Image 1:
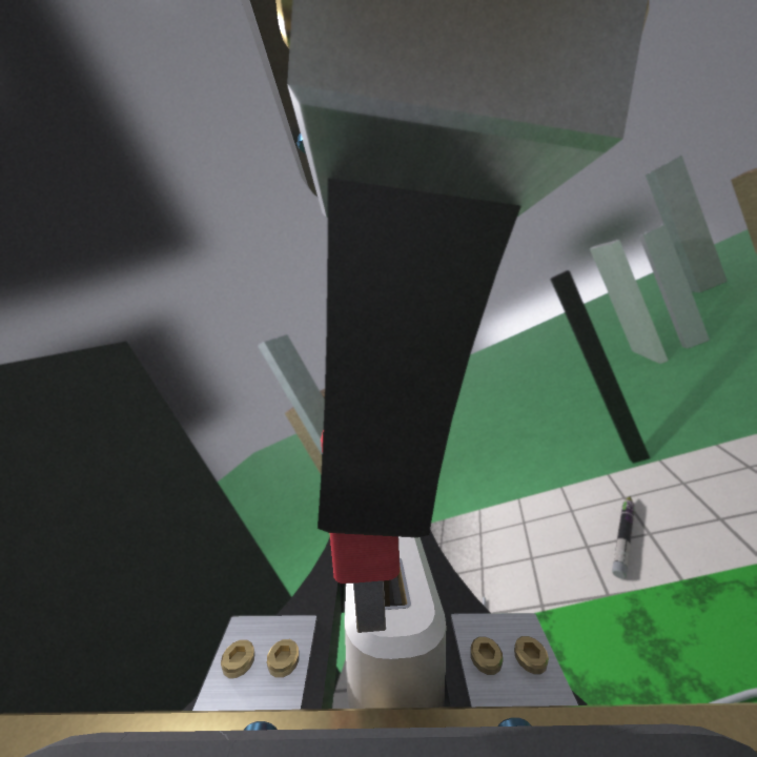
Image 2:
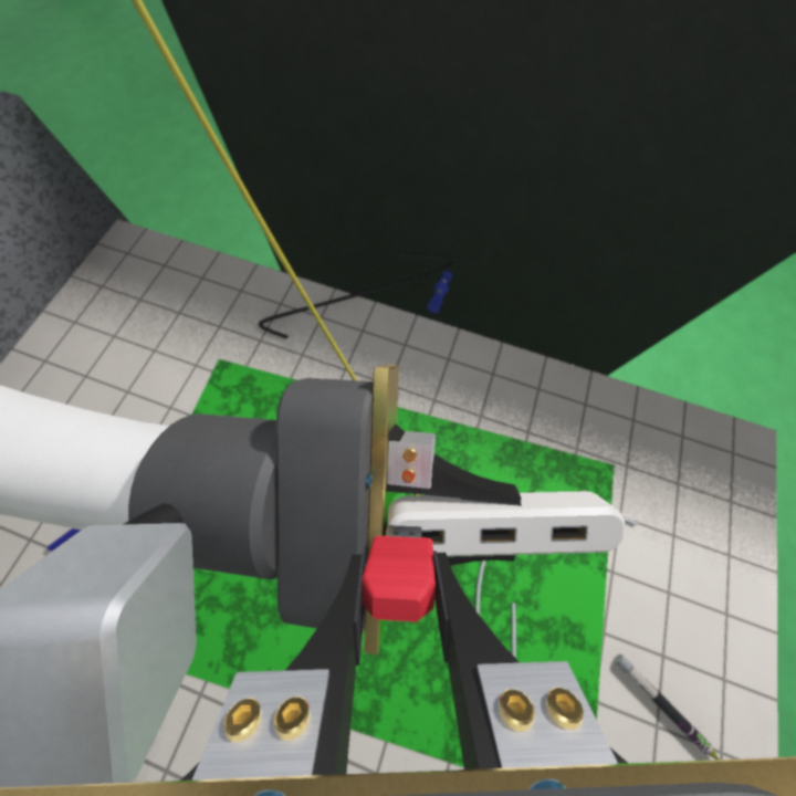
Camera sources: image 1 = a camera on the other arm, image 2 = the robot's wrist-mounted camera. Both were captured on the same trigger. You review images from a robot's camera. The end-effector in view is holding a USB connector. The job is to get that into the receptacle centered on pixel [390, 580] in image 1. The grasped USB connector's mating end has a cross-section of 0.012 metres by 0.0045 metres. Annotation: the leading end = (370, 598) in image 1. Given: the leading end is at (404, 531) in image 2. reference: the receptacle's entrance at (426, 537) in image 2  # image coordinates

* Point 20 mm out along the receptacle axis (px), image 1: (389, 483)
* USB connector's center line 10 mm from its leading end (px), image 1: (367, 548)
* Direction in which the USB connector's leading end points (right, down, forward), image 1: [0.05, 0.97, 0.22]
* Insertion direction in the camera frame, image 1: [0.02, 0.99, 0.13]
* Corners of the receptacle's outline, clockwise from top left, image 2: (409, 531), (443, 530), (443, 543), (409, 543)
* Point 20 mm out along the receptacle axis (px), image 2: (433, 572)
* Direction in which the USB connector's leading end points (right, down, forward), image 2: [0.07, -0.10, 0.99]
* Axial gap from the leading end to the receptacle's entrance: 3 mm
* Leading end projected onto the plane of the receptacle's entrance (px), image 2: (404, 526)
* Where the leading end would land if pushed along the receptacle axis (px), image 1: (371, 616)
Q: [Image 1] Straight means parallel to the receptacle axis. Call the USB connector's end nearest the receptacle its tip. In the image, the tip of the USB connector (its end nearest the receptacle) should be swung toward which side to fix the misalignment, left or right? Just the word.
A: left
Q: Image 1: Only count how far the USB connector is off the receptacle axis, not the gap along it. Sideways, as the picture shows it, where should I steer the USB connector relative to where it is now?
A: Further right
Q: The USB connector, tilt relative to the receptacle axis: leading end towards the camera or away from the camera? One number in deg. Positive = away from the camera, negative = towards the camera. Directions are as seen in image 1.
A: +5.5
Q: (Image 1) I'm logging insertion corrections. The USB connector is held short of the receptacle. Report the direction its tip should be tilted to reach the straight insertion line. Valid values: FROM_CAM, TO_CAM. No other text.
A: TO_CAM
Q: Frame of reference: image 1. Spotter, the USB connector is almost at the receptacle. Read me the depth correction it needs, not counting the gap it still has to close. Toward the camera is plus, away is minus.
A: -8 mm
